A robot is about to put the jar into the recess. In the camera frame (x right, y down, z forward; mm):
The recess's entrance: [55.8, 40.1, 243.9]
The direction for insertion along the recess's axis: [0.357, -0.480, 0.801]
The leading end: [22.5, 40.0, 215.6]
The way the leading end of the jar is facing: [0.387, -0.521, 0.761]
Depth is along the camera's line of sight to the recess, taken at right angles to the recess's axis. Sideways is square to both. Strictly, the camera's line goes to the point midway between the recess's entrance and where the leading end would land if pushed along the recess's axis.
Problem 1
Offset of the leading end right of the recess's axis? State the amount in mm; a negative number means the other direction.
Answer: -24.5
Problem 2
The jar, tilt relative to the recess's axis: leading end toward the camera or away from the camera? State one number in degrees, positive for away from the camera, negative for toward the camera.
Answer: -4
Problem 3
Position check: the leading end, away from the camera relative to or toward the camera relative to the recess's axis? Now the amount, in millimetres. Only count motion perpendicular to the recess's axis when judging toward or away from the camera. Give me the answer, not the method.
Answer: 10.6 mm toward
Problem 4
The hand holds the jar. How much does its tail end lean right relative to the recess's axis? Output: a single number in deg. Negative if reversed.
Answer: -1
